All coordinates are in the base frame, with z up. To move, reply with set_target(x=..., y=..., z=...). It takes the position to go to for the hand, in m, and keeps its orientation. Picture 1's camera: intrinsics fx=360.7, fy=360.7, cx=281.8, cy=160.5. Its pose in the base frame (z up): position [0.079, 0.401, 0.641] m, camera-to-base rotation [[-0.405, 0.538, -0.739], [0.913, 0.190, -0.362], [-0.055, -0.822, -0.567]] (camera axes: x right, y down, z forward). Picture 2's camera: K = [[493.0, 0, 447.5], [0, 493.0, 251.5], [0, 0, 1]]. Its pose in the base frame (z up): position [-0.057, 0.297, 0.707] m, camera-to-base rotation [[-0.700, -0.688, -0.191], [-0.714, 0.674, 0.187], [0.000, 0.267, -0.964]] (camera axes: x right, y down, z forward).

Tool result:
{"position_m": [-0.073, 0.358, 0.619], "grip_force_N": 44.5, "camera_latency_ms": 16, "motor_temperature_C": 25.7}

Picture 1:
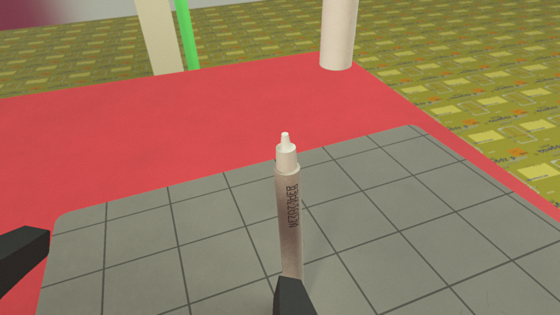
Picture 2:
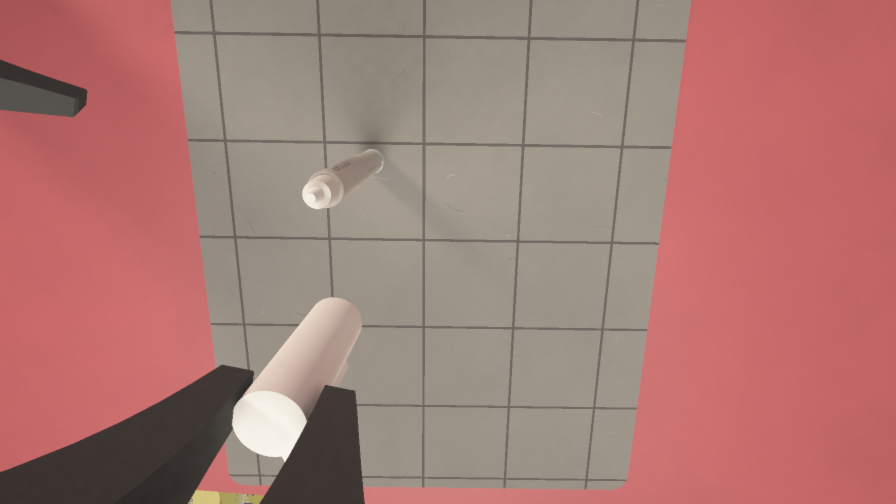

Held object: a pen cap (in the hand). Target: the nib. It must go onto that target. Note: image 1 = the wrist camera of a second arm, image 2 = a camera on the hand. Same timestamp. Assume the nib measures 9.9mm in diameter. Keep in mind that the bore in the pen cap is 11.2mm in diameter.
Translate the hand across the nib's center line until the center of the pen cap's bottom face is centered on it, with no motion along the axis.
set_target(x=-0.044, y=0.345, z=0.619)
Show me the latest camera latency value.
16 ms
